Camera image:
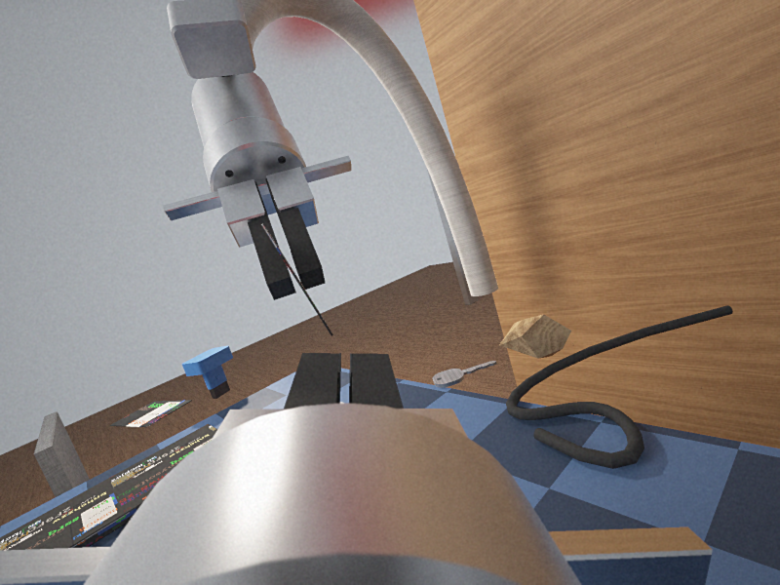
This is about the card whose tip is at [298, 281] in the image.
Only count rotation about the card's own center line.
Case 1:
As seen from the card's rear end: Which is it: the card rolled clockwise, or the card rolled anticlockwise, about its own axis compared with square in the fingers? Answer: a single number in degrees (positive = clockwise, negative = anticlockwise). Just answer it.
12.8

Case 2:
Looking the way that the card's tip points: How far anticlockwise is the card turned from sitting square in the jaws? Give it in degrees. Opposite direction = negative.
-12.8

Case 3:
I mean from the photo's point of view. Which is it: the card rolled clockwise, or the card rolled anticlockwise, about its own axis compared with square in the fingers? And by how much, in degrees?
12.8° anticlockwise
